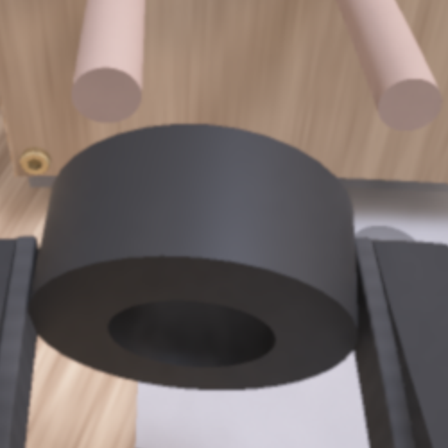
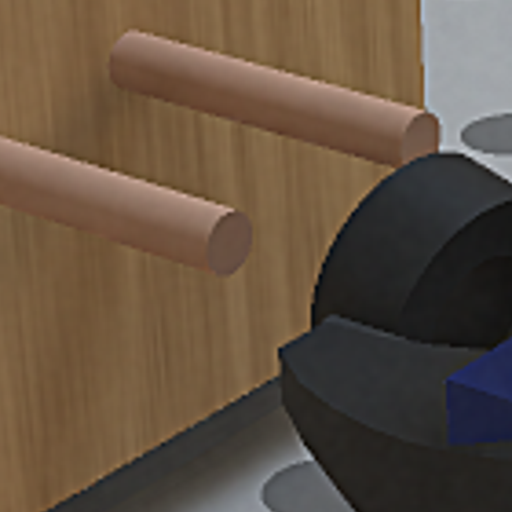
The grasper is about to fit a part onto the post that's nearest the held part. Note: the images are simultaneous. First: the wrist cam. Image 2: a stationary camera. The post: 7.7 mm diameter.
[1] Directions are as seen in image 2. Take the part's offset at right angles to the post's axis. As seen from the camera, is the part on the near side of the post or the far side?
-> far
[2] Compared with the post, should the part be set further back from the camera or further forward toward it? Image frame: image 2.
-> Further forward
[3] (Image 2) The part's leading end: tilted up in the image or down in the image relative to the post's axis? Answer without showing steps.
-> up
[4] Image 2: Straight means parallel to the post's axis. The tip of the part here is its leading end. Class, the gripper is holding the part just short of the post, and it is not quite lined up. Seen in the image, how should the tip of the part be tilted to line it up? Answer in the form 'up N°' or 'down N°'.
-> down 12.7°
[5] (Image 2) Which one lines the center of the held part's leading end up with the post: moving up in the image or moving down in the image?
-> down
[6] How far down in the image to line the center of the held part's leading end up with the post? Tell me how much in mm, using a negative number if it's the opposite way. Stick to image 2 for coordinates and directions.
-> 4
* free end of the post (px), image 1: [106, 96]
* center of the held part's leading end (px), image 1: [201, 219]
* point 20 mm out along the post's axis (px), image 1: [94, 227]
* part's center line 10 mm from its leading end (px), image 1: [193, 314]
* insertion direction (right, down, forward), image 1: [0.00, -0.83, 0.56]
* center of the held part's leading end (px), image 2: [401, 265]
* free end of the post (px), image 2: [229, 243]
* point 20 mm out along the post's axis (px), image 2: [365, 287]
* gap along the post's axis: 17 mm
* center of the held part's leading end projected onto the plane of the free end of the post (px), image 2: [288, 229]
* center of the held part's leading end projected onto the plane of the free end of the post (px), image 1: [195, 110]
